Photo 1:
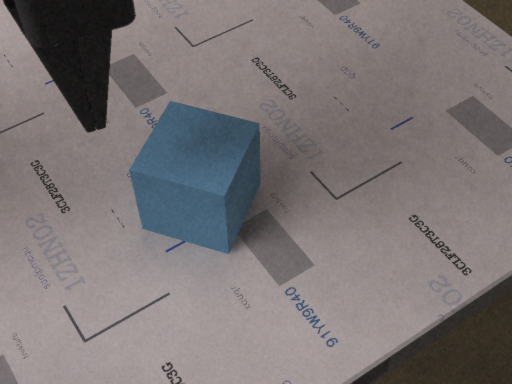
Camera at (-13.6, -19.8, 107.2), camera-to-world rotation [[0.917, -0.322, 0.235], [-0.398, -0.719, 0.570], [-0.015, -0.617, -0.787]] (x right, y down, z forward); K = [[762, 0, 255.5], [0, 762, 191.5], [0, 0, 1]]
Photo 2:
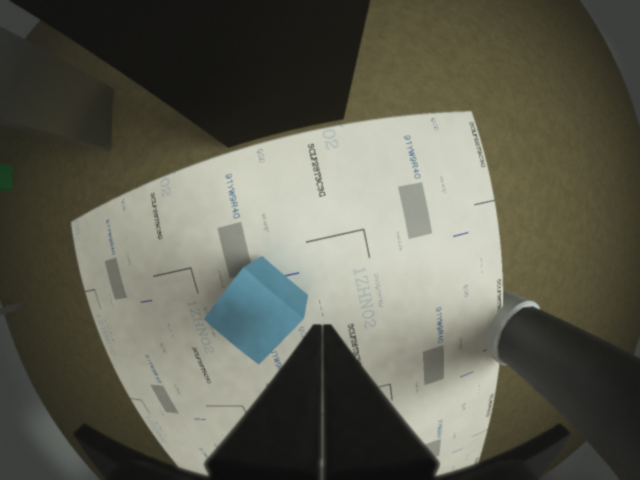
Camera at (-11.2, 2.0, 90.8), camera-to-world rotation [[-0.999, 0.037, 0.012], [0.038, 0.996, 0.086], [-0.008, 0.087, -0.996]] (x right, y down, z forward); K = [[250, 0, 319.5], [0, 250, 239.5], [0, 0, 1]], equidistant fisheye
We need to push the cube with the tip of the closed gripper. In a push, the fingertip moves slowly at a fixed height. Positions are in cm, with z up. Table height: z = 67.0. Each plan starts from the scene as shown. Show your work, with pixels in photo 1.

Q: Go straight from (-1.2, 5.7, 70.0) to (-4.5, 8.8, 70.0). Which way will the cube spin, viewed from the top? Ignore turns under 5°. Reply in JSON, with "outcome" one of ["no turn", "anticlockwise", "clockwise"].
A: Center of mass: (199, 177)
Path: (284, 201) to (215, 182)
Looking along the push, its line passes 0.1 cm left of the center of mass.
That leaves almost no lever to turn it.
Answer: {"outcome": "no turn"}

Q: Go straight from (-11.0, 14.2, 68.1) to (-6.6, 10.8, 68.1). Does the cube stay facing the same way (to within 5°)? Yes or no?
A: Center of mass: (199, 177)
Path: (98, 174) to (176, 189)
Looking along the push, its line passes 0.1 cm left of the center of mass.
That leaves almost no lever to turn it.
Answer: Yes
